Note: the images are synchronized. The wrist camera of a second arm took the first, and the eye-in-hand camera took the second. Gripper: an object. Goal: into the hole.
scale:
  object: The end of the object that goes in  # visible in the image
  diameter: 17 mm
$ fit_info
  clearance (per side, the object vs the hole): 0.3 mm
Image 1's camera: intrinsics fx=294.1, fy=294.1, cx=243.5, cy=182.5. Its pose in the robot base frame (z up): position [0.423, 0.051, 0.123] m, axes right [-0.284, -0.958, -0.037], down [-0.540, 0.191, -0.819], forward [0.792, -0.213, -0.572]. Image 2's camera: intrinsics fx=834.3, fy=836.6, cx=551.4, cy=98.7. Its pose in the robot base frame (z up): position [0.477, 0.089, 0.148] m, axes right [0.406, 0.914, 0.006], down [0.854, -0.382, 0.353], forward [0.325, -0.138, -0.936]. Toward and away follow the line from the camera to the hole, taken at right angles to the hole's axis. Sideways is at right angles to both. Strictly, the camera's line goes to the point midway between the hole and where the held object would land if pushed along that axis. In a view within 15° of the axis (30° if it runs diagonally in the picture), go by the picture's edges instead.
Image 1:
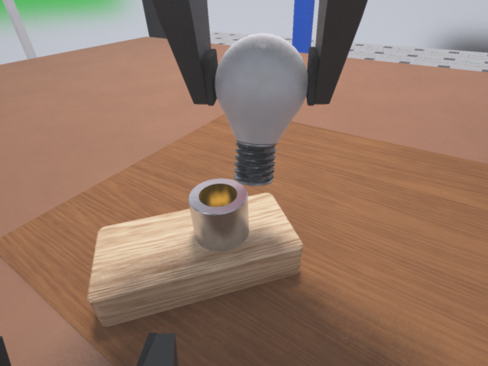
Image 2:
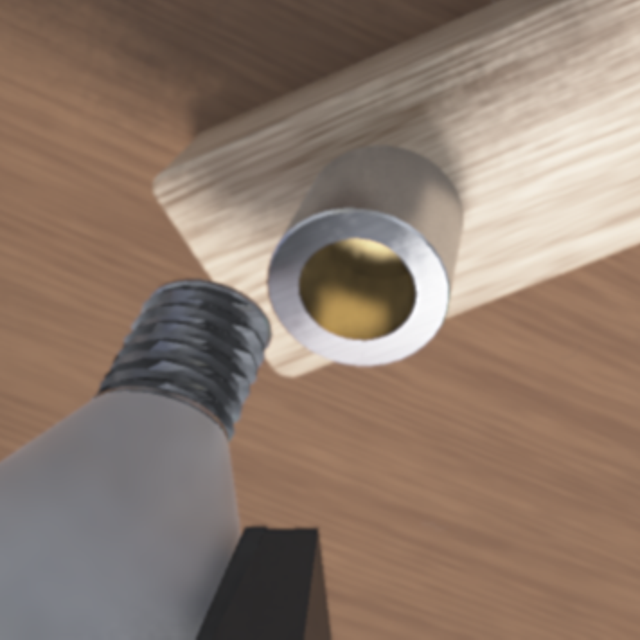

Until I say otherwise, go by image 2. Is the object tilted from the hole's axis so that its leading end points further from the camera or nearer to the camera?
Nearer
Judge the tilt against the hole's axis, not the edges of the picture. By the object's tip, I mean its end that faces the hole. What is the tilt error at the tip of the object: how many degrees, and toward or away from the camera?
16° toward the camera
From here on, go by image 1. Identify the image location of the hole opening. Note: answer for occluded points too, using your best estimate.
(218, 194)
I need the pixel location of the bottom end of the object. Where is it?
(253, 180)
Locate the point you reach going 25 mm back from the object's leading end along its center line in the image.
(258, 119)
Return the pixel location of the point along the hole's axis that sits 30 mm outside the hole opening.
(211, 134)
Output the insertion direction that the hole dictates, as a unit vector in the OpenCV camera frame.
[0.04, 0.82, 0.57]
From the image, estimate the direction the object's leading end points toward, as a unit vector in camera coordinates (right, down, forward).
[-0.07, 0.94, 0.33]
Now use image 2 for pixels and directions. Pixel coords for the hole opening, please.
(358, 291)
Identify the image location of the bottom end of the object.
(211, 317)
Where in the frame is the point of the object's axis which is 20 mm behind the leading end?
(144, 458)
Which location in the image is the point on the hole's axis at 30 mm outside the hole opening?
(302, 440)
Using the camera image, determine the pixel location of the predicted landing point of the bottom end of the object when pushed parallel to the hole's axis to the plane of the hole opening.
(241, 270)
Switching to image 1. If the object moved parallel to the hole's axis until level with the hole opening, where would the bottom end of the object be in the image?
(253, 201)
